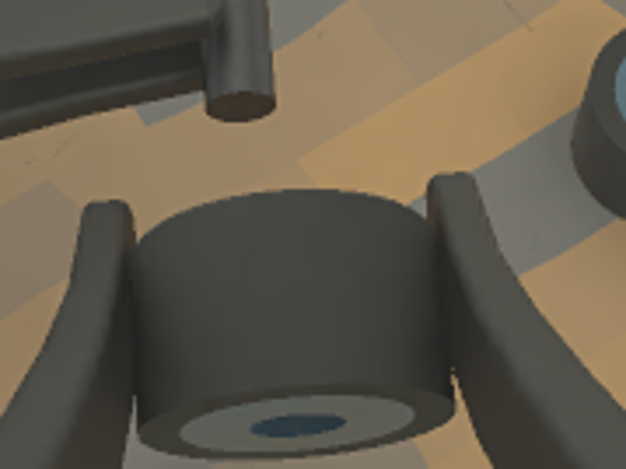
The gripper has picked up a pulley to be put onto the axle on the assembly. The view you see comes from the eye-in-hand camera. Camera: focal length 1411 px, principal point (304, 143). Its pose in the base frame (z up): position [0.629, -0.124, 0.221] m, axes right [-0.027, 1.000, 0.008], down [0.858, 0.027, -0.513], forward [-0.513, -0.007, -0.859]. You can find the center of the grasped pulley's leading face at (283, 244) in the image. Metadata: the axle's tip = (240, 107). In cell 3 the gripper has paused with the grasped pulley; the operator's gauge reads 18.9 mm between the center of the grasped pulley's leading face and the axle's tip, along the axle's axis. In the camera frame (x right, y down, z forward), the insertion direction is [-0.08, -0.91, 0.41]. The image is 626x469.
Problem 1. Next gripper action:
Move the pulley 3.6 mm left and 4.7 mm away from the camera. Then push it straight on.
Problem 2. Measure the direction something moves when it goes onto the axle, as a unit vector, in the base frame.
[-0.99, -0.11, 0.12]
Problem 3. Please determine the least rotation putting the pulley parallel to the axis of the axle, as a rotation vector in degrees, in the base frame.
[0, 0, 0]
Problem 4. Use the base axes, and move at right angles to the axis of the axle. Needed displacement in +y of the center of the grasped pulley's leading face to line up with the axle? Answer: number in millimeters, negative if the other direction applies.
-3.6
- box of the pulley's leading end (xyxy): [131, 185, 433, 292]
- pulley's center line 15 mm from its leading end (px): (293, 380)
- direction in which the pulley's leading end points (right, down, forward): [-0.08, -0.91, 0.41]
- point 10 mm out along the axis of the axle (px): (246, 186)
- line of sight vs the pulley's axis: 70°
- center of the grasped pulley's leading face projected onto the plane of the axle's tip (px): (270, 87)
